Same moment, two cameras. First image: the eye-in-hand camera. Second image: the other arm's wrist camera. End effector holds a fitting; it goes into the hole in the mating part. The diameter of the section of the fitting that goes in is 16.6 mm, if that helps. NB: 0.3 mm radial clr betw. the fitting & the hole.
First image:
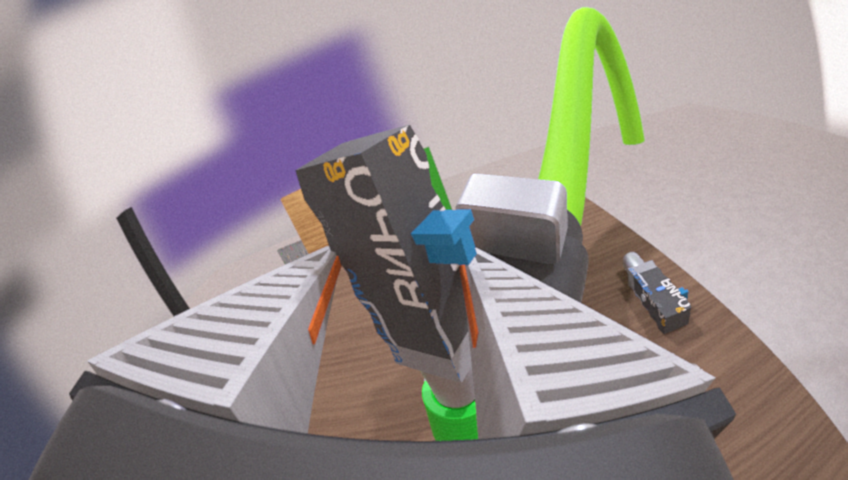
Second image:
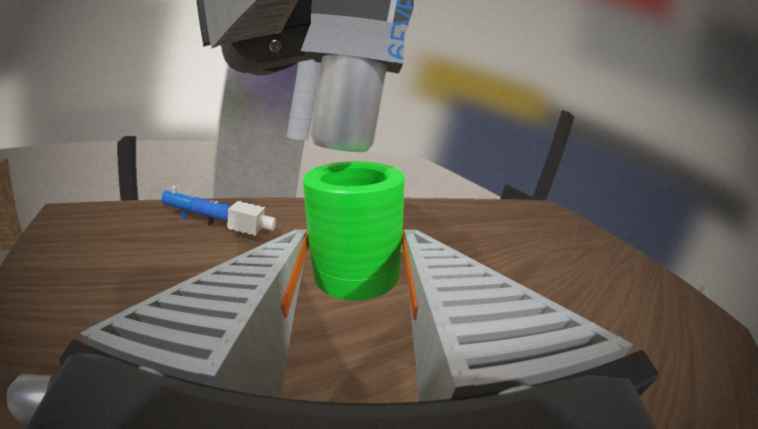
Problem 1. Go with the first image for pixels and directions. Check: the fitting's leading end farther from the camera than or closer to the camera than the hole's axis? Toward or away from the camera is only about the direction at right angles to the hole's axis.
Closer

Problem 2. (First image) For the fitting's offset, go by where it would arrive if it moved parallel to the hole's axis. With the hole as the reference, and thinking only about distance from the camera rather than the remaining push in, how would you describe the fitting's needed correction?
Further from the camera

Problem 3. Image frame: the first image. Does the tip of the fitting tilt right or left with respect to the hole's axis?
Right

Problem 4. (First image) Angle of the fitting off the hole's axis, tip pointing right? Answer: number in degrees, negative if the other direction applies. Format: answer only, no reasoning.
11
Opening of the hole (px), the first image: [456, 388]
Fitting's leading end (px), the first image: [459, 390]
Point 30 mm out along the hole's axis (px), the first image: [448, 334]
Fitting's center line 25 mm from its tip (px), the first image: [437, 345]
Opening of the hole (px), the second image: [353, 173]
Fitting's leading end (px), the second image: [340, 146]
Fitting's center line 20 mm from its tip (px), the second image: [353, 71]
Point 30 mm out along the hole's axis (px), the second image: [352, 53]
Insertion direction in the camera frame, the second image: [-0.01, 0.90, 0.43]
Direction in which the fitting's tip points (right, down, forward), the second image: [-0.17, 0.93, 0.33]
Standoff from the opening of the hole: 6.2 mm
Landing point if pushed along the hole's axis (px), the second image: [341, 169]
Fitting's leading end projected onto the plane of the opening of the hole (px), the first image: [460, 399]

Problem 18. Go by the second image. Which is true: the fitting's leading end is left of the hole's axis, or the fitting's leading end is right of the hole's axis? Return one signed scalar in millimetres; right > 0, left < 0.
-3.1

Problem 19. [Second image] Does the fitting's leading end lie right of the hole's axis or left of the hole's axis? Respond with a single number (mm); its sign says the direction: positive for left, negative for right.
3.1
